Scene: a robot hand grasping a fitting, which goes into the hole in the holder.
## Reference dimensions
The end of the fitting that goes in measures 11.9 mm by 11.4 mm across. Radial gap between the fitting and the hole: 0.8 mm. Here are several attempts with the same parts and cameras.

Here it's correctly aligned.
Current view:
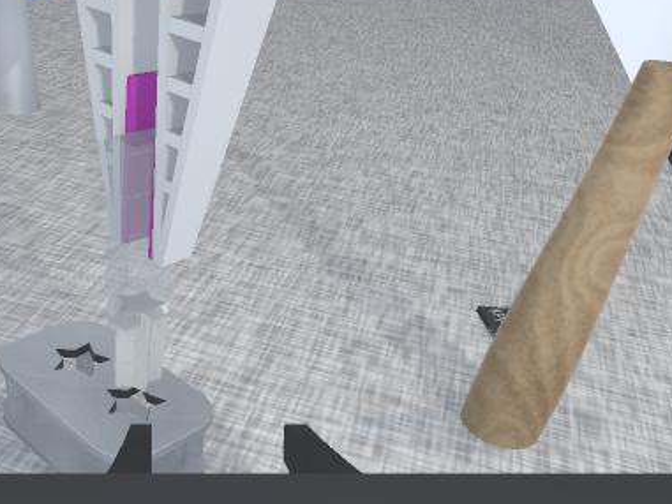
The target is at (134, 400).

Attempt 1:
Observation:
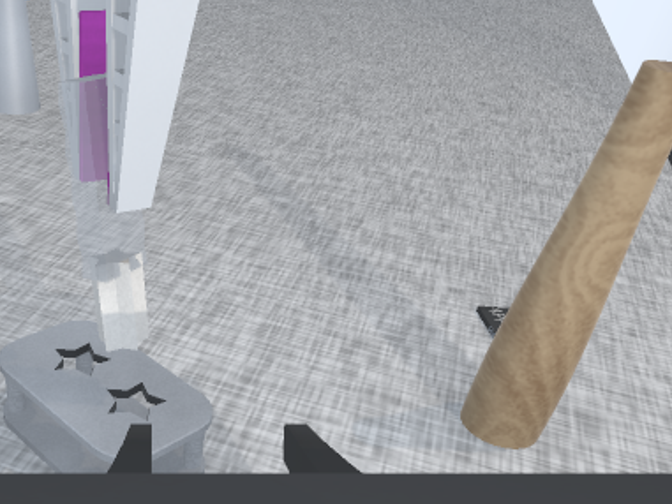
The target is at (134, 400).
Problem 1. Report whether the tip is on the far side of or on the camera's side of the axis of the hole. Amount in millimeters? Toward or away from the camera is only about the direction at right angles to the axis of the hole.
Far side, 4 mm

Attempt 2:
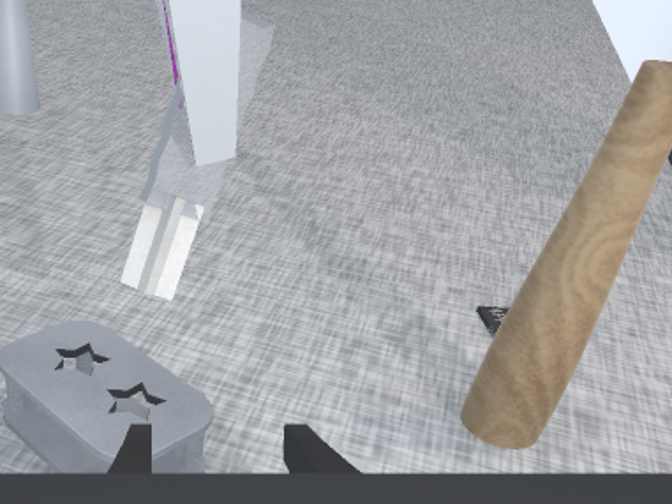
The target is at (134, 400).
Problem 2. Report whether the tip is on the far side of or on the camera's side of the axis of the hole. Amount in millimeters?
Far side, 1 mm

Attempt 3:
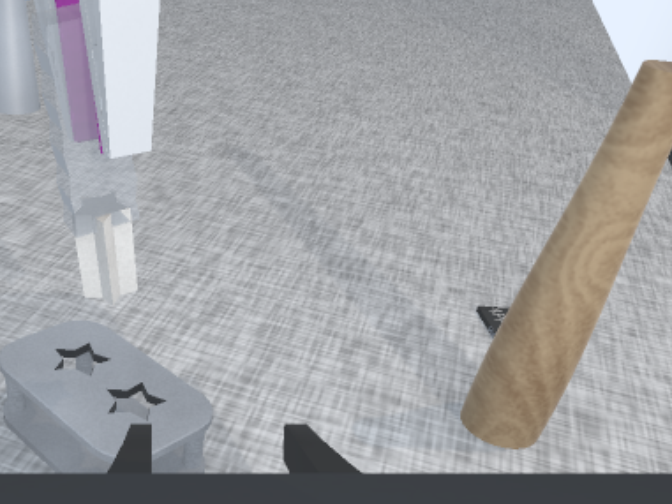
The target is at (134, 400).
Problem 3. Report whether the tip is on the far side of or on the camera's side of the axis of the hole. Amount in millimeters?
Far side, 4 mm

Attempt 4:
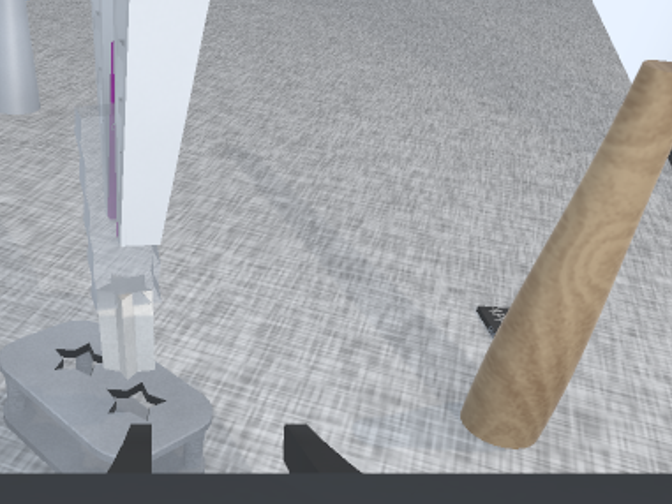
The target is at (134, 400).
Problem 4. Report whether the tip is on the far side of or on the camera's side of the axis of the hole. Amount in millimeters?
Camera's side, 2 mm

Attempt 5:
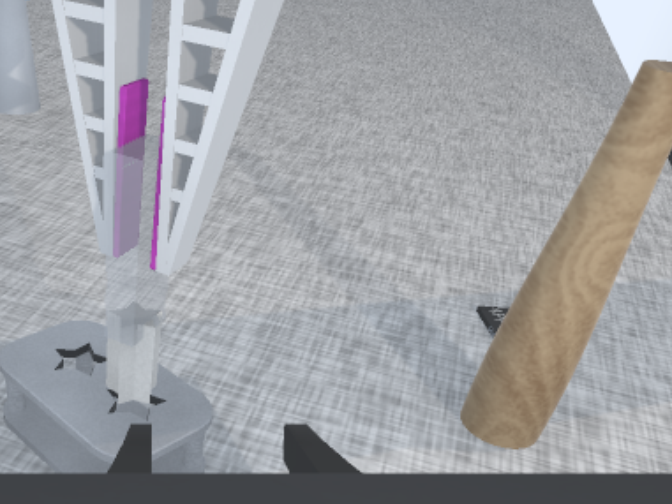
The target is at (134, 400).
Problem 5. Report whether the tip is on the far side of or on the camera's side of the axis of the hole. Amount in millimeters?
Camera's side, 5 mm

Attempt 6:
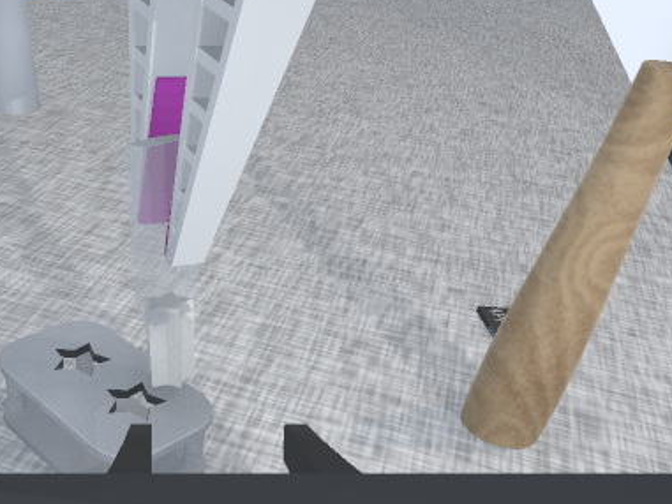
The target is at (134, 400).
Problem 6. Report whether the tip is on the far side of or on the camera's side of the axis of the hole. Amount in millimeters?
Far side, 7 mm

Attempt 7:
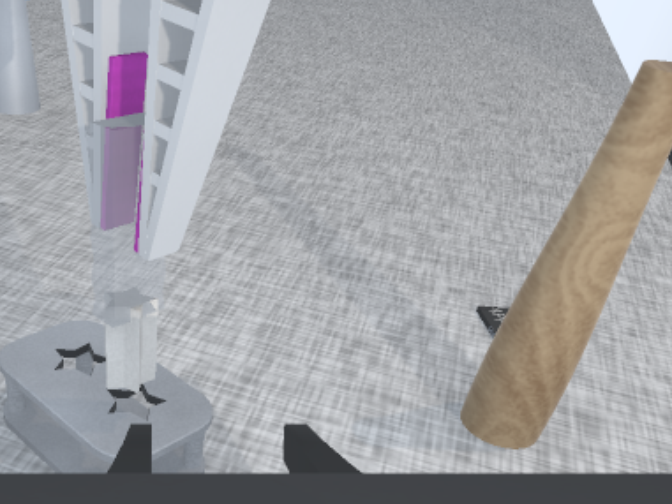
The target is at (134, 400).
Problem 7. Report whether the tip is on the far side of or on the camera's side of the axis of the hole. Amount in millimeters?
Camera's side, 6 mm
